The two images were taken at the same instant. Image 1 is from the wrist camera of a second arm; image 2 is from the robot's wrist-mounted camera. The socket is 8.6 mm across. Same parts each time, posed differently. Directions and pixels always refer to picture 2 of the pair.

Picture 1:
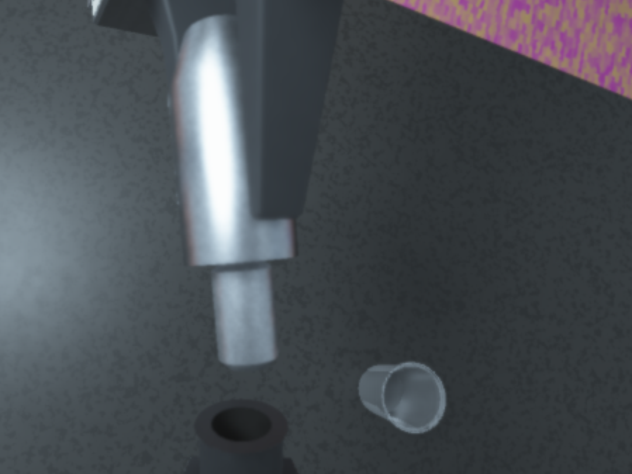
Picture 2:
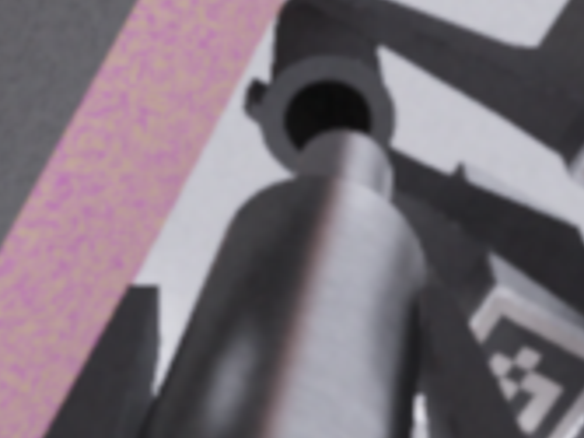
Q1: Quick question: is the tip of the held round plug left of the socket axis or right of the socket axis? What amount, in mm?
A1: right, 1 mm
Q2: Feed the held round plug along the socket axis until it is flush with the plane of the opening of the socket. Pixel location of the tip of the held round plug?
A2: [341, 115]
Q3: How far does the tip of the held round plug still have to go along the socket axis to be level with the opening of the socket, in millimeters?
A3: 9 mm

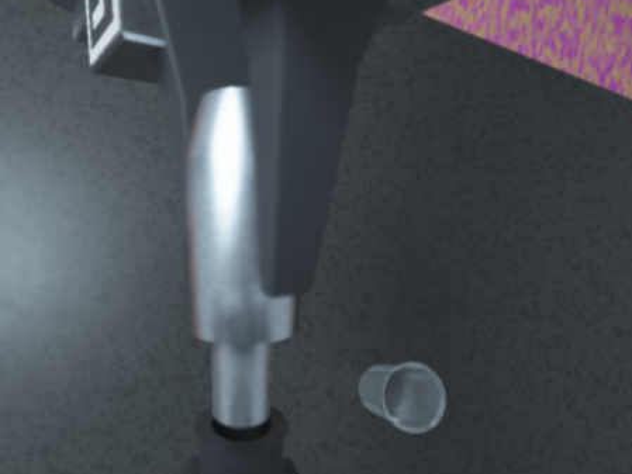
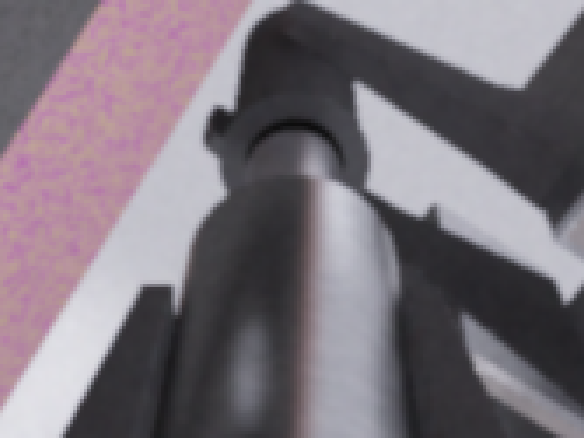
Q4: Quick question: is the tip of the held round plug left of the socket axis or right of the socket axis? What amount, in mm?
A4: 0 mm
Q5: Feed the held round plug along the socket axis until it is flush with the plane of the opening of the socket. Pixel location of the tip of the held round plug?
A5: [293, 162]
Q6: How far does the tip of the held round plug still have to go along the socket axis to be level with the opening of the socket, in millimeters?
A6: 1 mm

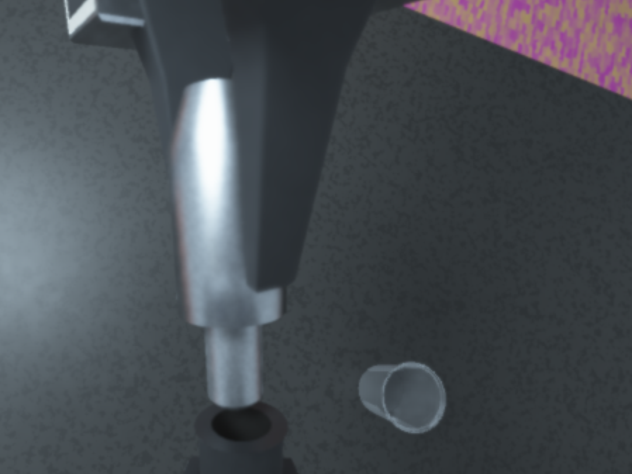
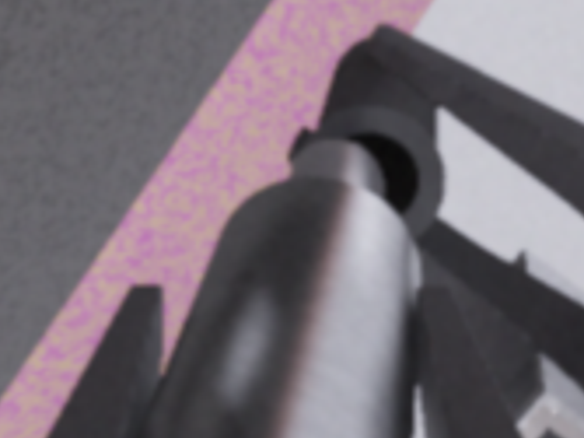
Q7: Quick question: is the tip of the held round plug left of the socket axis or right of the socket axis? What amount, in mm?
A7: left, 3 mm
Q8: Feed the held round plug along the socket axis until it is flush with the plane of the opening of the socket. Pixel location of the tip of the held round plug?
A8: [339, 166]
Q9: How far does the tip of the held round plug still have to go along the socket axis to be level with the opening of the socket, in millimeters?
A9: 2 mm

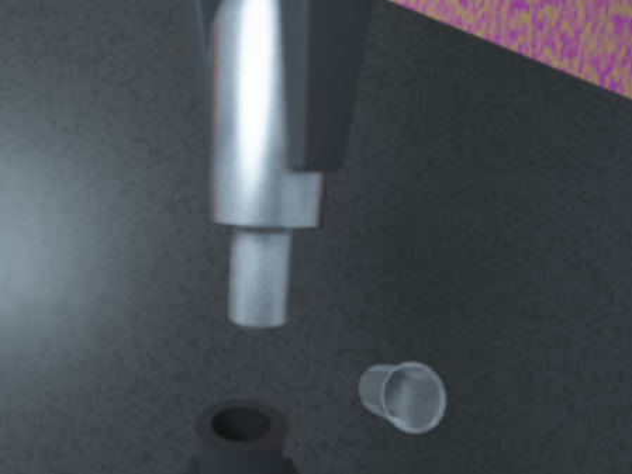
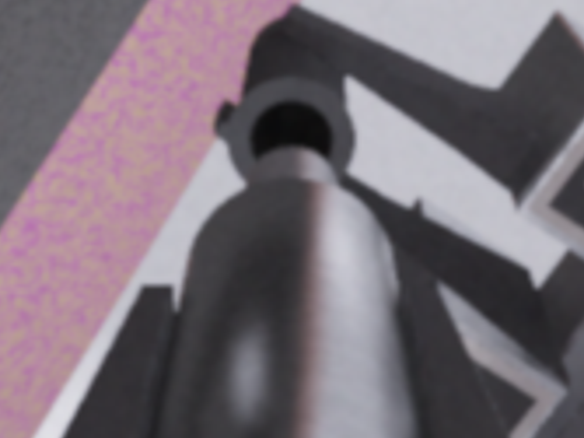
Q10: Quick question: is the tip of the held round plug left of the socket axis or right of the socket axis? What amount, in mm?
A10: 0 mm
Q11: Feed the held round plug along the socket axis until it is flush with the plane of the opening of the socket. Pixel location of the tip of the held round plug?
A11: [294, 117]
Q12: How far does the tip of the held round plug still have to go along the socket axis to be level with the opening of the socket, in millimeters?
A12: 14 mm
